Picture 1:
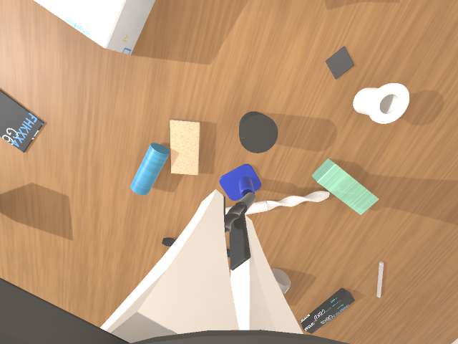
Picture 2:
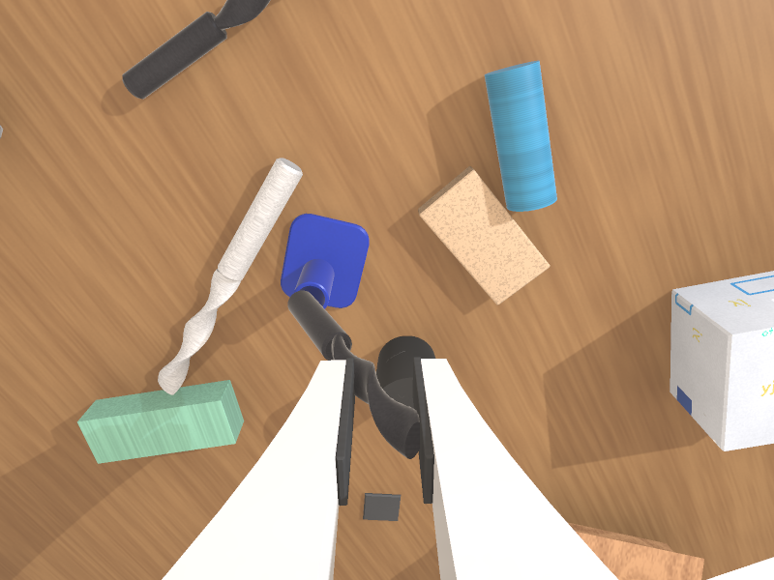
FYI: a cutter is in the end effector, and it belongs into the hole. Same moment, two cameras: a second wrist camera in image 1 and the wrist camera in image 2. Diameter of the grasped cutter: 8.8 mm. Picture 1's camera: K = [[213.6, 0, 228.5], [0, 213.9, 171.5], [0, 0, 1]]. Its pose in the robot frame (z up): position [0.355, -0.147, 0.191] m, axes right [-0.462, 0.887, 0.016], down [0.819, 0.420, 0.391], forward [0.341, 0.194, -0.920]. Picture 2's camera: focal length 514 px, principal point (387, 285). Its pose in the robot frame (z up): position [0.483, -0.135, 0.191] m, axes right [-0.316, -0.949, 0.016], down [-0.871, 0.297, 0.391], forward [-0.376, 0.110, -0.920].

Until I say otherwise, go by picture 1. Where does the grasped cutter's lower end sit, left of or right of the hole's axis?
right
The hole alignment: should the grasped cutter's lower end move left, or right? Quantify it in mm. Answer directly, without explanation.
2.1 mm left
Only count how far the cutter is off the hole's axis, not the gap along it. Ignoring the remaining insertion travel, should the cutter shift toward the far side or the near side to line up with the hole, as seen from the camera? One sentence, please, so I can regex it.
It should shift toward the near side.
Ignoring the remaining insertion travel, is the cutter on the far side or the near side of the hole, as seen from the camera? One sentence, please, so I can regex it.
It is on the far side.
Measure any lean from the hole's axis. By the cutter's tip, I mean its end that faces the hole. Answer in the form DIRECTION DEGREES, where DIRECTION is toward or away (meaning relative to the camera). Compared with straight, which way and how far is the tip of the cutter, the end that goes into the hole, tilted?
away 21
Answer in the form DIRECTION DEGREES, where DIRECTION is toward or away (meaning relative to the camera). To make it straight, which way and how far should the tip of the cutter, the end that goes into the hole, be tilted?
toward 21
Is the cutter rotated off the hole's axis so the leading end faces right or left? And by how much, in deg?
14 deg right
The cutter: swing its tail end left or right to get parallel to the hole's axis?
right
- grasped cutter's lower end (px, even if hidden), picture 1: (250, 197)
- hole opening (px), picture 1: (247, 194)
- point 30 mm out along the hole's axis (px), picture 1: (251, 215)
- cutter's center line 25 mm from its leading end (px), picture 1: (243, 204)
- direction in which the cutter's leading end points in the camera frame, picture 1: [0.30, -0.09, 0.95]
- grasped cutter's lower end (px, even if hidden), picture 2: (300, 302)
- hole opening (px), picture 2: (310, 298)
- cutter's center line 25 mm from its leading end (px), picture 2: (325, 333)
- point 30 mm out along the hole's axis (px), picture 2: (297, 343)
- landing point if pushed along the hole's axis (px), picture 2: (300, 300)
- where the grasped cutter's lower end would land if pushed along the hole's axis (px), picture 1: (250, 196)
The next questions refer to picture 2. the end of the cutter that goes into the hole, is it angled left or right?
left
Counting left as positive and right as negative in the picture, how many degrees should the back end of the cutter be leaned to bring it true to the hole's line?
23°
